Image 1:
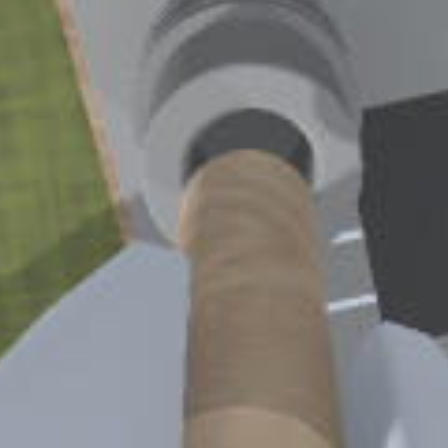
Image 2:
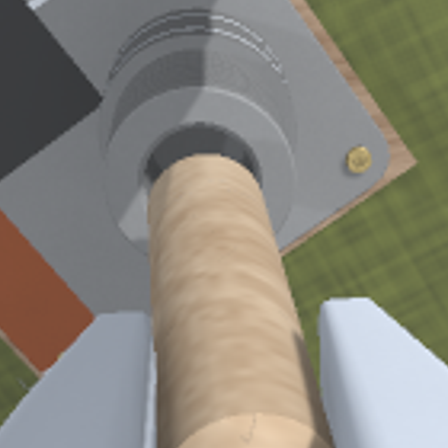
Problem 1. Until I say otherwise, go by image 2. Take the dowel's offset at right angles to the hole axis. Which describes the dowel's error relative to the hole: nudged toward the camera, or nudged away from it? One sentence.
It's nudged toward the camera.

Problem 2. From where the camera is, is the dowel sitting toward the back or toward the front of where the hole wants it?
front

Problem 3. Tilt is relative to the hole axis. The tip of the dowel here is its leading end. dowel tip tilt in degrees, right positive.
-2

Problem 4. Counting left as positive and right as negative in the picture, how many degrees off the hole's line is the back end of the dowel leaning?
-2°
